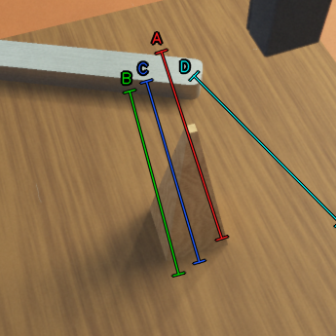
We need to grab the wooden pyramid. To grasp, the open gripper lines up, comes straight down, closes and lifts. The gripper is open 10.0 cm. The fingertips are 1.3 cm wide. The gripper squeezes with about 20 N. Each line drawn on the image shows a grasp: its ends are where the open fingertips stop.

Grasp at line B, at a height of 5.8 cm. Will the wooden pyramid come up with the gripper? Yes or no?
No
